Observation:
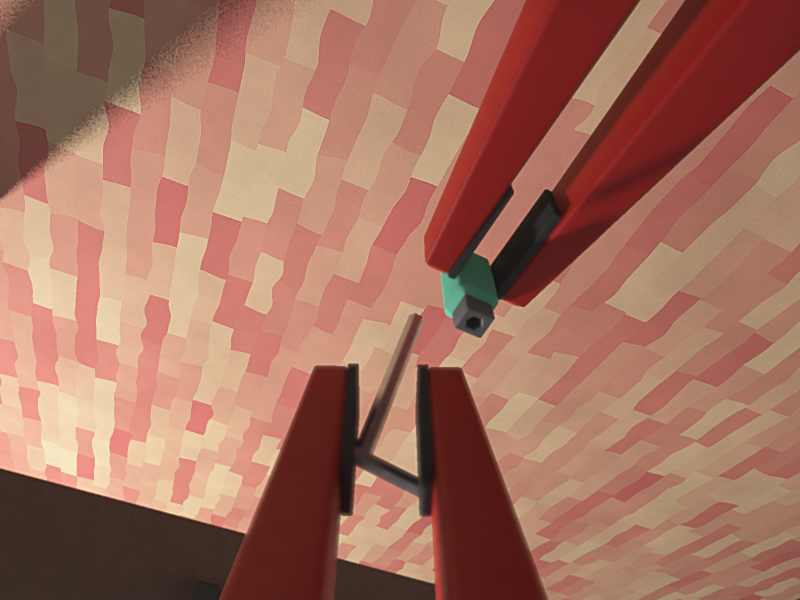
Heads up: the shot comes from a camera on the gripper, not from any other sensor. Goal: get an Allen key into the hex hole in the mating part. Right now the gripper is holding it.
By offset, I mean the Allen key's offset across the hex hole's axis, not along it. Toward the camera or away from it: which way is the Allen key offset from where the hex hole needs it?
Toward
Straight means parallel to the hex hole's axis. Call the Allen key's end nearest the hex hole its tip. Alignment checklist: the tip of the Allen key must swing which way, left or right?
left
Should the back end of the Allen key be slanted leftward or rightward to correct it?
It should be slanted rightward.
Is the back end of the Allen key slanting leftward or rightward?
It slants leftward.
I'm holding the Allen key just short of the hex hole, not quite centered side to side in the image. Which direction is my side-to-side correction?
Rightward.
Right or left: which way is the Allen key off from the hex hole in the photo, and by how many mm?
Left, 11.6 mm
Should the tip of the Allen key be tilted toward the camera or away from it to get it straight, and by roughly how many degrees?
Away from the camera, 7°
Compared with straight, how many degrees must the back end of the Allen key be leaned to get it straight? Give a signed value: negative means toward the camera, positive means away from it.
-7°
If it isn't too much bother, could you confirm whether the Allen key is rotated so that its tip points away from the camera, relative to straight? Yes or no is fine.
No
